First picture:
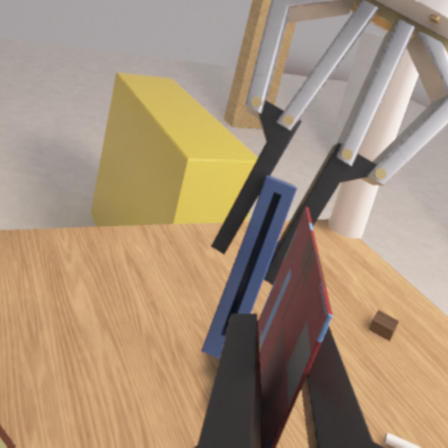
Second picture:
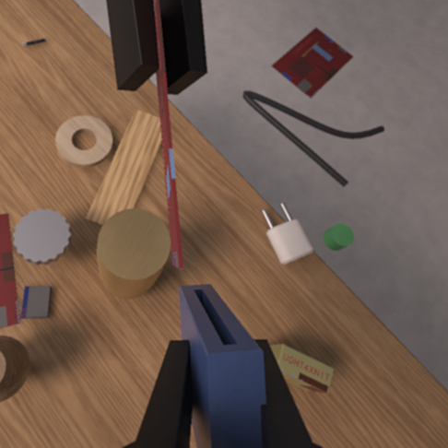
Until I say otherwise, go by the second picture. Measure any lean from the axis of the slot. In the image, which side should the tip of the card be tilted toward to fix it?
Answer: Left
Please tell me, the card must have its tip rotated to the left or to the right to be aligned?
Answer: To the left.
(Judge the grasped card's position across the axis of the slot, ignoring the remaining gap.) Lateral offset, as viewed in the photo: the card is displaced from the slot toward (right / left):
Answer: Left
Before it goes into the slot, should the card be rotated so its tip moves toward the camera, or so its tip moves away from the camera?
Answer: It should be rotated so its tip moves away from the camera.
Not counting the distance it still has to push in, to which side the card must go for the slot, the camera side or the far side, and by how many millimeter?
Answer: To the far side, 2.6 mm.
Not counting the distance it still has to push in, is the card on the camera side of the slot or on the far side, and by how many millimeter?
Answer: On the camera side, 2.6 mm.
